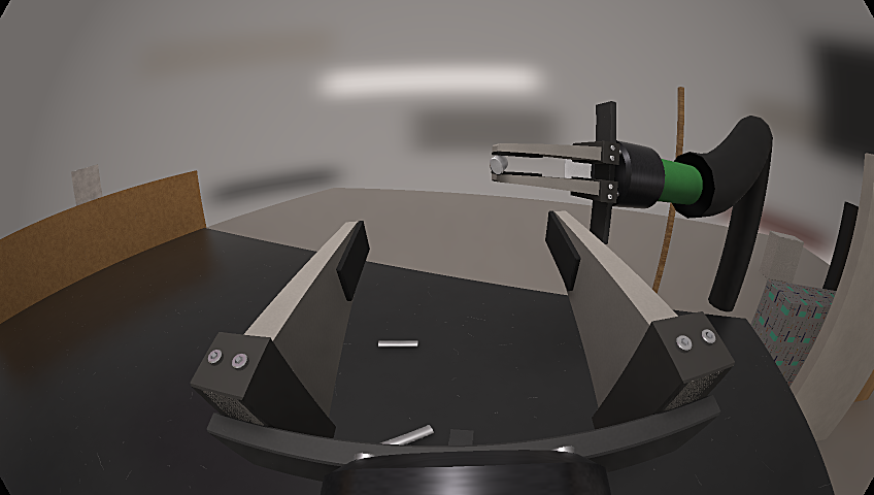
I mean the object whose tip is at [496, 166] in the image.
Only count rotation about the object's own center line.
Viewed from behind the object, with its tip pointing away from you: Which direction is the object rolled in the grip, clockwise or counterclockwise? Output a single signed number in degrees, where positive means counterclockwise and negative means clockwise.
-26.4
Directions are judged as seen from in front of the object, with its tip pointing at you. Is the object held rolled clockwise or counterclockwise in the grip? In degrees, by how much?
counterclockwise, 26.4°
